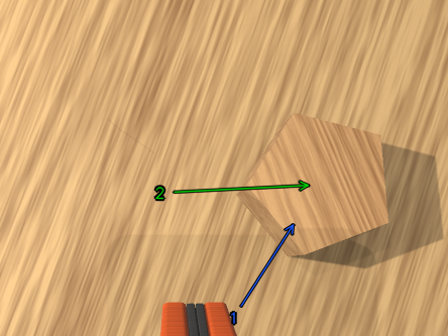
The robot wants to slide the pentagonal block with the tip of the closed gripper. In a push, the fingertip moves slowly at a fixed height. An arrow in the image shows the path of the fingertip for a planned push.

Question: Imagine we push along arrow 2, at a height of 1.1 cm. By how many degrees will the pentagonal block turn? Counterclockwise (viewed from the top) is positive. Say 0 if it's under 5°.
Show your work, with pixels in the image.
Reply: The push goes from (174, 192) to (308, 185).
In the image, it goes mostly right.
The center of mass is at (312, 186). Projected to the push's height, it's at (316, 184).
The push's line passes through the center of mass.
Pushing right, through the center of mass, slides it with almost no turn.
Answer: 0
